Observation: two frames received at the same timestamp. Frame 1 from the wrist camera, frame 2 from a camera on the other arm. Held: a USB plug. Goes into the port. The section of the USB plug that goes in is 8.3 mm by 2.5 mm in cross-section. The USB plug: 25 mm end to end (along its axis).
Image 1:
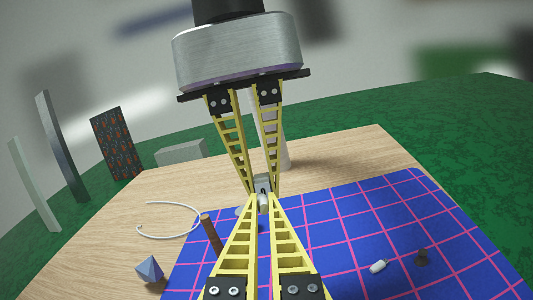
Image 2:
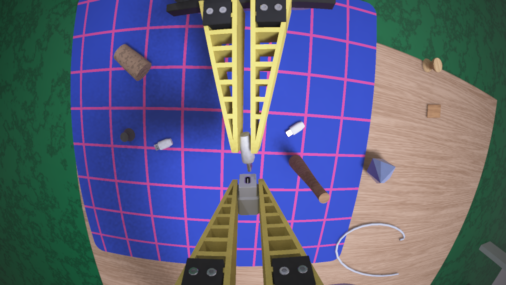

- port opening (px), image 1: [263, 193]
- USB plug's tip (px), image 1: [261, 197]
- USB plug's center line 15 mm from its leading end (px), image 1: [262, 204]
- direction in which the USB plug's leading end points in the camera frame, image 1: [-0.11, -0.13, 0.99]
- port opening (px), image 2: [247, 180]
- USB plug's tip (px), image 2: [250, 168]
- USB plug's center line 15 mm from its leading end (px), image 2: [247, 149]
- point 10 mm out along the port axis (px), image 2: [247, 167]
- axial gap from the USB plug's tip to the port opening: 9.1 mm
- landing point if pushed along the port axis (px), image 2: [250, 180]
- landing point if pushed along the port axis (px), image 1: [261, 193]

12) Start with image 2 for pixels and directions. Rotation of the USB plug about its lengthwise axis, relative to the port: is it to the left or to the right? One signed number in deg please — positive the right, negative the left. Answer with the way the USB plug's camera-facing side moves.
-9

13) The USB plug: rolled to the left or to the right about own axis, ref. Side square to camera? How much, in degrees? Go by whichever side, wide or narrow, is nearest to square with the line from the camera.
Unclear from this view: somewhere between 26° left and 11° right. A closer look or another angle would help.

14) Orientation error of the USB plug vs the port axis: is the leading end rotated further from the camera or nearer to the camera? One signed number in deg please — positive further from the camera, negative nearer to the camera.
3

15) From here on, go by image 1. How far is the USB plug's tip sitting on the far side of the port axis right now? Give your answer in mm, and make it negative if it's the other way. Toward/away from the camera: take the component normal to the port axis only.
-0.2

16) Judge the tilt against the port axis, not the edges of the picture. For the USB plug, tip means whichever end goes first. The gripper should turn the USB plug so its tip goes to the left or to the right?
So the tip goes to the right.

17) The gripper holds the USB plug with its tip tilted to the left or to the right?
The tip is tilted to the left.
